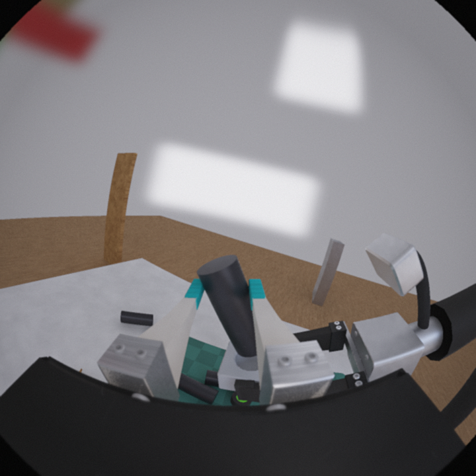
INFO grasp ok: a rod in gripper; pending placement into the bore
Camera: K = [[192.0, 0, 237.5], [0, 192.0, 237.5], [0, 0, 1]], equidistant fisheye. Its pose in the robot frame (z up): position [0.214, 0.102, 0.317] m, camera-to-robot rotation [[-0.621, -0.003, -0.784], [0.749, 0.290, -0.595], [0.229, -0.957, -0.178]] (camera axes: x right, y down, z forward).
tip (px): [252, 344]
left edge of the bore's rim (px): [235, 357]
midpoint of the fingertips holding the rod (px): [226, 283]
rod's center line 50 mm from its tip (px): [231, 298]
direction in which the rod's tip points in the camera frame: [0.34, 0.92, 0.20]
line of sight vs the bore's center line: 42°
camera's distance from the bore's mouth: 19.0 cm
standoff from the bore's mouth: 22.5 mm
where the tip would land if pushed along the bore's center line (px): [251, 360]

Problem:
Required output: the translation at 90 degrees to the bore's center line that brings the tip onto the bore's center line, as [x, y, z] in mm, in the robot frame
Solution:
[-2.8, -2.3, 0.1]

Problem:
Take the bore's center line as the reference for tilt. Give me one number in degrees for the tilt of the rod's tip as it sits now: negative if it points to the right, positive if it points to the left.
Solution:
-20°

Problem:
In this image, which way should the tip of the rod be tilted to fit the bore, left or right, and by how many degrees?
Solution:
Left, 20 degrees

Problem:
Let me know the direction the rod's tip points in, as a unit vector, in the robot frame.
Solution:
[-0.37, 0.40, -0.84]

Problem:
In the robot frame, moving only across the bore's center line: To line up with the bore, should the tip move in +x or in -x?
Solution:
-x

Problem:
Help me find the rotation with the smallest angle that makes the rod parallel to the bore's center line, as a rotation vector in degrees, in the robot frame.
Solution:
[-15, -13, 1]

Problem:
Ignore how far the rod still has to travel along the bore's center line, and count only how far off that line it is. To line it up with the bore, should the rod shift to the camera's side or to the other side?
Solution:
the other side
